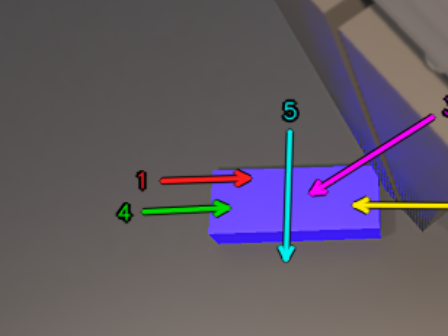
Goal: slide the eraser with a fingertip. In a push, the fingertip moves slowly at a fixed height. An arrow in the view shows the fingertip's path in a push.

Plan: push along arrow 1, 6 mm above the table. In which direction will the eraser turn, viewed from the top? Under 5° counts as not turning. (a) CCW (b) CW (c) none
b
